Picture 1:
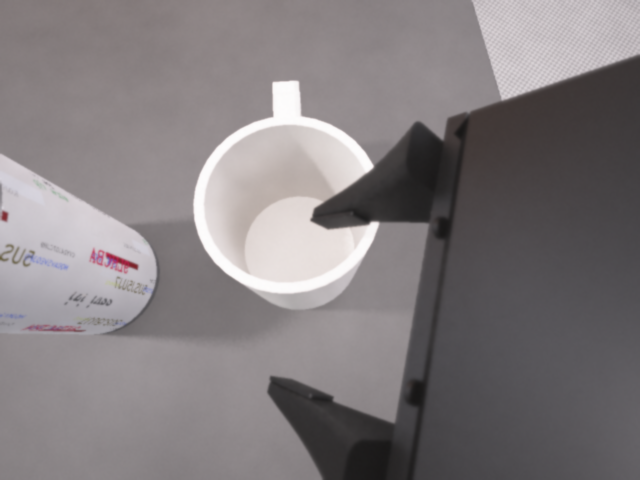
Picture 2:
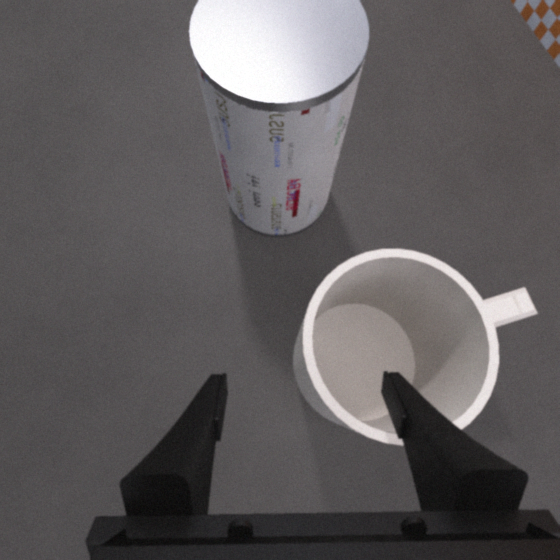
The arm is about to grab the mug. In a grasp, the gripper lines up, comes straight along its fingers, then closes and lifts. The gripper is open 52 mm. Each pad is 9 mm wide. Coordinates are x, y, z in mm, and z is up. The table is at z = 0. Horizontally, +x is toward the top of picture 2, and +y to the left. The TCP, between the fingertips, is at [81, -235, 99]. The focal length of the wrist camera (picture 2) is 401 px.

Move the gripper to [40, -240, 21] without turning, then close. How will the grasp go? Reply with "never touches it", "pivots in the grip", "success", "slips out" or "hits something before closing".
never touches it
